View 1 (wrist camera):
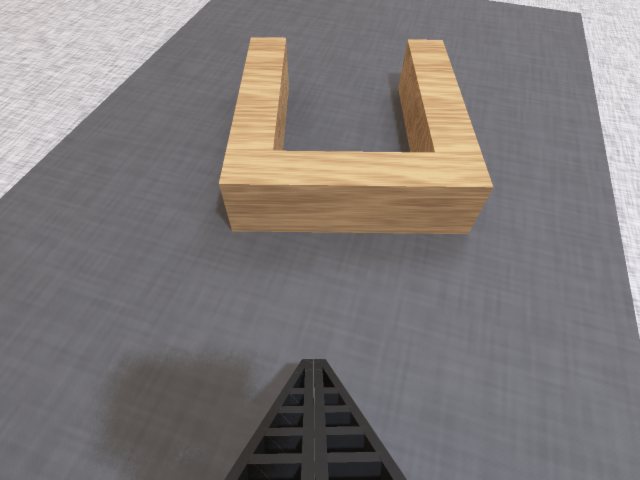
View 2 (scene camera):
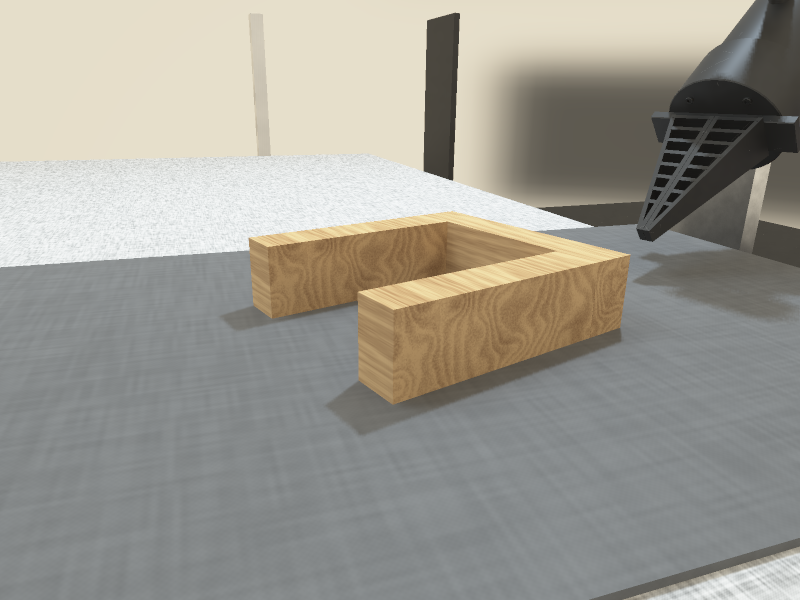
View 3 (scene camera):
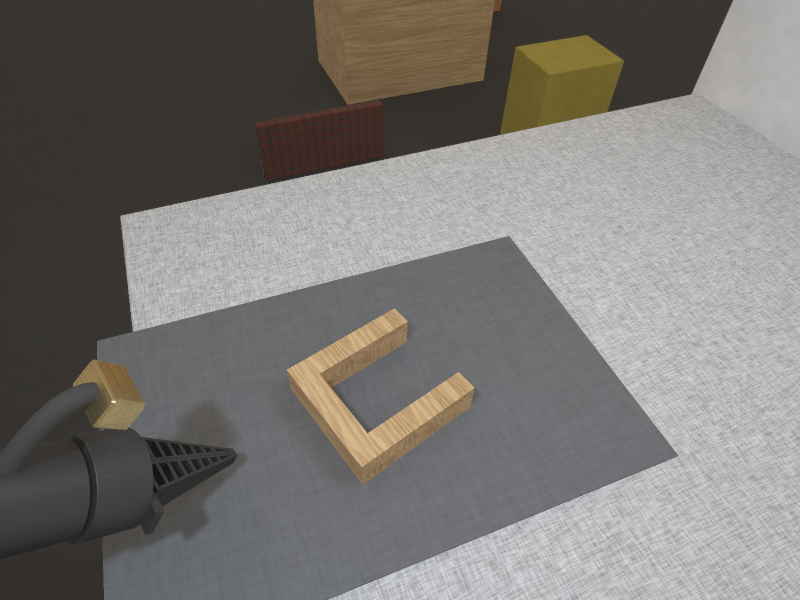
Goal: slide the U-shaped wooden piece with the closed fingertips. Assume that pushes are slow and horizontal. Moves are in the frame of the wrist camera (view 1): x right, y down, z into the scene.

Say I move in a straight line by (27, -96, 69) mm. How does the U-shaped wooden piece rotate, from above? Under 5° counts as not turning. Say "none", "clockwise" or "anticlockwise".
anticlockwise
